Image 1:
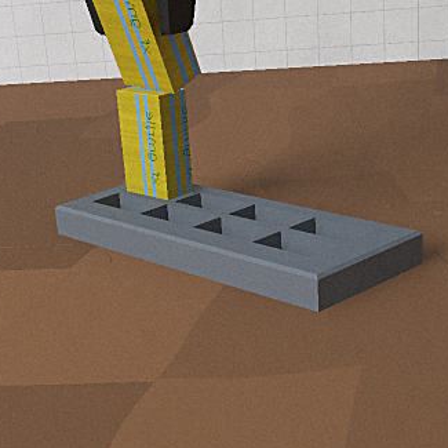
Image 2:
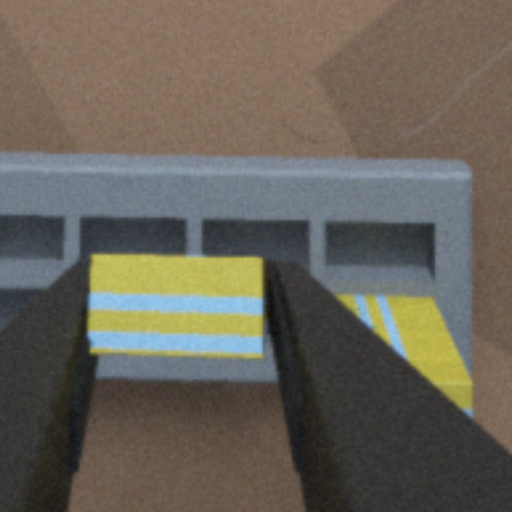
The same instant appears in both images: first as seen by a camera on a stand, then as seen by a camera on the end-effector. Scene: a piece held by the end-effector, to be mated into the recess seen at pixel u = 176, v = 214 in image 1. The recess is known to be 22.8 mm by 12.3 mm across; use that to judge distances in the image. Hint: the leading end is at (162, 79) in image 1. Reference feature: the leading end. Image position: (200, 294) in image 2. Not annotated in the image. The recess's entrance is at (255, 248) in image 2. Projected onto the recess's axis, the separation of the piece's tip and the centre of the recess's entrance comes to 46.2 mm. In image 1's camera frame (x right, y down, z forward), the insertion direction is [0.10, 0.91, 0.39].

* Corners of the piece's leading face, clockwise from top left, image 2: (136, 254), (267, 258), (267, 334), (133, 330)
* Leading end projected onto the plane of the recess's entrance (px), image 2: (207, 203)
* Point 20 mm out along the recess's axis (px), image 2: (258, 287)
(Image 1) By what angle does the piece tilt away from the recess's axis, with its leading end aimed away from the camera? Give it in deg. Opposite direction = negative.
+16
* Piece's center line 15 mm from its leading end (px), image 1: (146, 33)
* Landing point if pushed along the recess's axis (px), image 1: (175, 227)
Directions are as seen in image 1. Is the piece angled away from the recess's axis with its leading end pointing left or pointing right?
Right
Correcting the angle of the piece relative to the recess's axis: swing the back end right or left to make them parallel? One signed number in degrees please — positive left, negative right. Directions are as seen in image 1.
-13
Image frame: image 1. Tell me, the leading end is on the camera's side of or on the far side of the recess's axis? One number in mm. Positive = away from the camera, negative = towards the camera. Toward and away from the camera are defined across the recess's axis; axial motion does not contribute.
-13.8
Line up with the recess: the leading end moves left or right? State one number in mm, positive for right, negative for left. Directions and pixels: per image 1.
+0.5
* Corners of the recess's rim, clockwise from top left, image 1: (139, 213), (167, 204), (214, 215), (185, 225)
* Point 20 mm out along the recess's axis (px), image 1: (170, 154)
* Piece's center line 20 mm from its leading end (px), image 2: (190, 298)
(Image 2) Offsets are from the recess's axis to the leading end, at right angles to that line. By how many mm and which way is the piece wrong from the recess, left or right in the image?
10.1 mm left
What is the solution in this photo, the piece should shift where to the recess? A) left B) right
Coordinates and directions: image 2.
B
